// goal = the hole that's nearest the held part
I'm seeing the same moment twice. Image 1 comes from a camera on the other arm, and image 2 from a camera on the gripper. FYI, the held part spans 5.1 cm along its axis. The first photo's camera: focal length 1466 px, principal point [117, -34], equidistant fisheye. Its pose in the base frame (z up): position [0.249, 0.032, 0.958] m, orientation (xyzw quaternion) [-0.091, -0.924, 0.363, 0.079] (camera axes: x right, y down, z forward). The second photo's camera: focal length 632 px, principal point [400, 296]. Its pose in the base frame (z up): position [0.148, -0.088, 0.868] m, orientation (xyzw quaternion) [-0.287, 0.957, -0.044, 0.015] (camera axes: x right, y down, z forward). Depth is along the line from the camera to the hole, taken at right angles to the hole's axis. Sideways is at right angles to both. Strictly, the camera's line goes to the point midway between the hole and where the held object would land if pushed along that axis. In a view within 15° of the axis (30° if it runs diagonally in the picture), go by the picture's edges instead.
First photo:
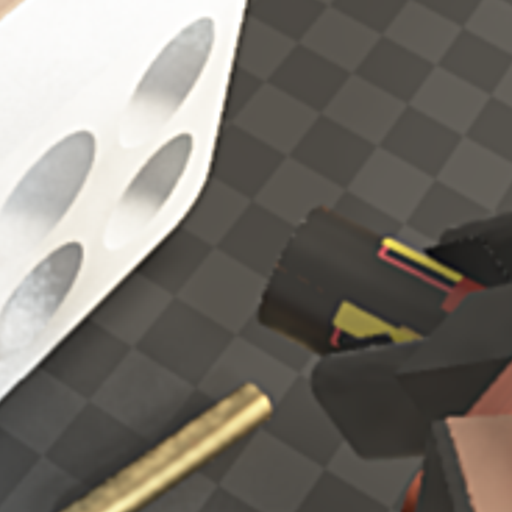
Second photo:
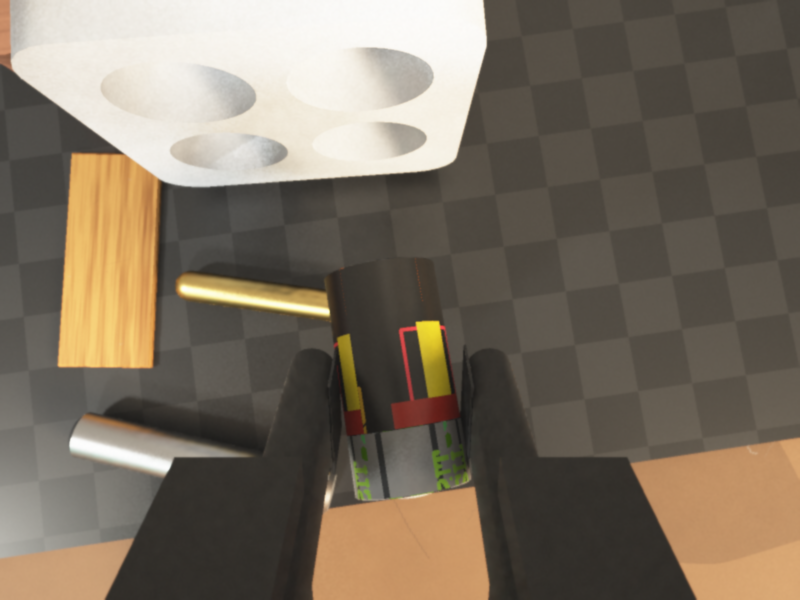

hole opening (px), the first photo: [149, 191]
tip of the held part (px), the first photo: [290, 263]
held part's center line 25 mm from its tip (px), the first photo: [404, 323]
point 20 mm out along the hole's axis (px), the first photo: [228, 246]
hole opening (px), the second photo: [370, 143]
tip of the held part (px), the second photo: [379, 271]
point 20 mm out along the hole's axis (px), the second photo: [375, 220]
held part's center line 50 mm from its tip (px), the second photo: [413, 488]
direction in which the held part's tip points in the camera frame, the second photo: [-0.16, -0.97, 0.17]
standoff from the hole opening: 33.7 mm
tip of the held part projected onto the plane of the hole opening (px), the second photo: [369, 132]
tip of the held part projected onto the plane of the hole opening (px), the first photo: [154, 168]
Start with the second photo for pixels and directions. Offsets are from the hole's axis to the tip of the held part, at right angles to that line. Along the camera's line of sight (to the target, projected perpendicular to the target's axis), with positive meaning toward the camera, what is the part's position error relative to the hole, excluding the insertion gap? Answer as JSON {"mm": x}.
{"mm": 7.8}
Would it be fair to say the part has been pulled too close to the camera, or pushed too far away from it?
pulled
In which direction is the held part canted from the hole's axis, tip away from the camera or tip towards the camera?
away
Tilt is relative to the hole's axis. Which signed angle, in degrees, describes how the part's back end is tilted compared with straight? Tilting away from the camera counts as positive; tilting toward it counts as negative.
-4°
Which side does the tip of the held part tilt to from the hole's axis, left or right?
left
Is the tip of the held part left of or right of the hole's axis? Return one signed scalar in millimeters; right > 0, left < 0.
0.0
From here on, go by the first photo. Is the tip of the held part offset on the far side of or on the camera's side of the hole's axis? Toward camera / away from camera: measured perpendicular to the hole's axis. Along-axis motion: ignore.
camera's side
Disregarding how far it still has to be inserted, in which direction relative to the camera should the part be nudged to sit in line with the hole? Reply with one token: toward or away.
away
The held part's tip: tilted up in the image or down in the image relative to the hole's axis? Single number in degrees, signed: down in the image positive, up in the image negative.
+7
